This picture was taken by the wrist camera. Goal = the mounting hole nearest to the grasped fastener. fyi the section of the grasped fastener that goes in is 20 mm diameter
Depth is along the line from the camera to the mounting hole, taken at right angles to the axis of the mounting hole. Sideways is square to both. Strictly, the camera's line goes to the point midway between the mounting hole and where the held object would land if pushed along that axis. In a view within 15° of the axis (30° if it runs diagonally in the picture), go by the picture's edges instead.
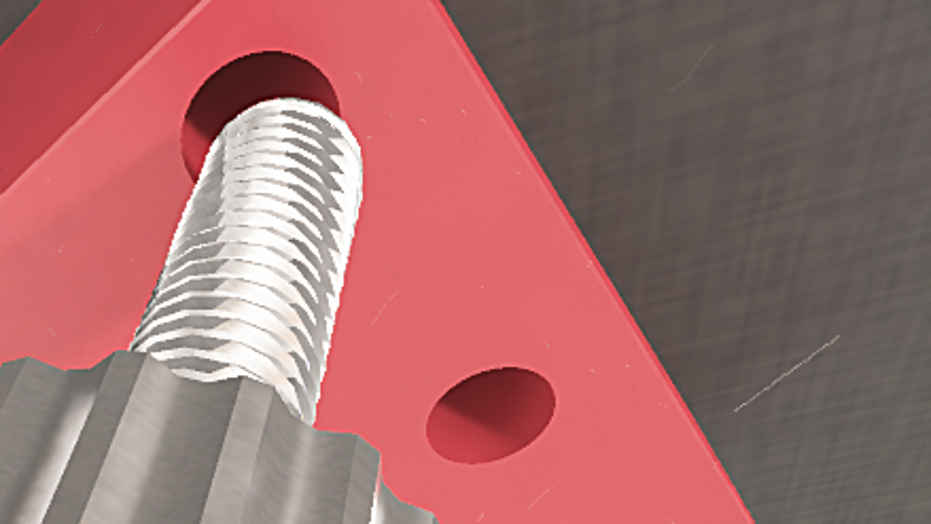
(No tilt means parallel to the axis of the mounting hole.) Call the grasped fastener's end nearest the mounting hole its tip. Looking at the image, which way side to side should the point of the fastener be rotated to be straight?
Left
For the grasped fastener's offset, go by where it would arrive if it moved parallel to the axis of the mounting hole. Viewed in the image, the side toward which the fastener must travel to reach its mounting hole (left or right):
Left
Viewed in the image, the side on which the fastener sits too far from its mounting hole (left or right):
Right
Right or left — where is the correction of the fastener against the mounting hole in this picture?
Left
